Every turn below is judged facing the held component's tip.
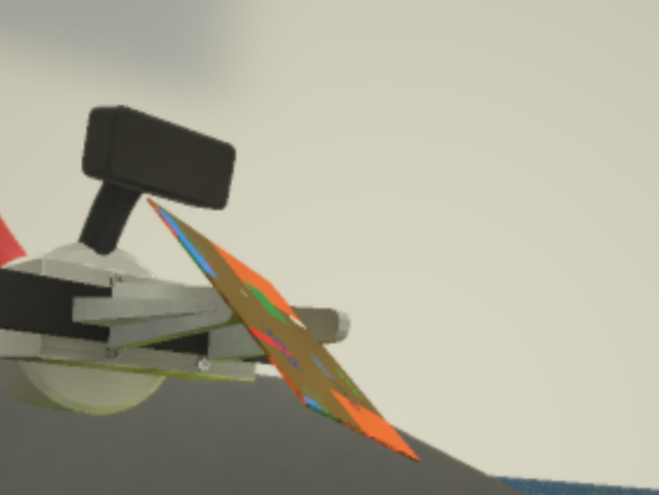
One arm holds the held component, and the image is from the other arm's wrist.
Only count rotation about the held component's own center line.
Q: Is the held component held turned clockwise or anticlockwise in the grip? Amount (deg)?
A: Clockwise, 20°
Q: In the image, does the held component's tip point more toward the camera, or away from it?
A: Toward
